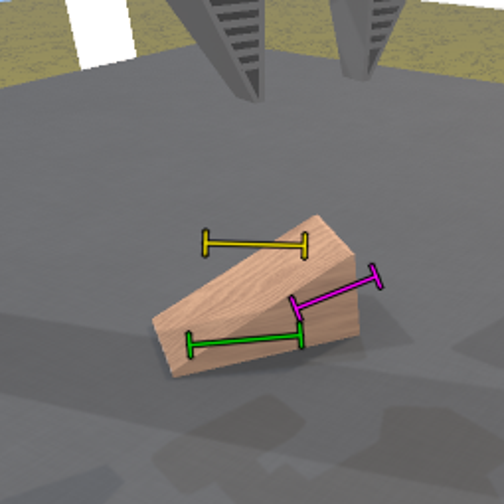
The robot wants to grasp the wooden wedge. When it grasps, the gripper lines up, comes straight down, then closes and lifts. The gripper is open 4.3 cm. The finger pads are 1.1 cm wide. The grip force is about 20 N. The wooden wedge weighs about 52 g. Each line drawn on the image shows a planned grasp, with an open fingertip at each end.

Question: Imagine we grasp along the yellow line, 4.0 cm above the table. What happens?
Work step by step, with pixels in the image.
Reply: Open fingertips: (205, 243) and (304, 245)
Way in: clear.
Between the pads: nothing. They close 0.6 cm short of it.
Answer: The fingers miss it, and close on air.
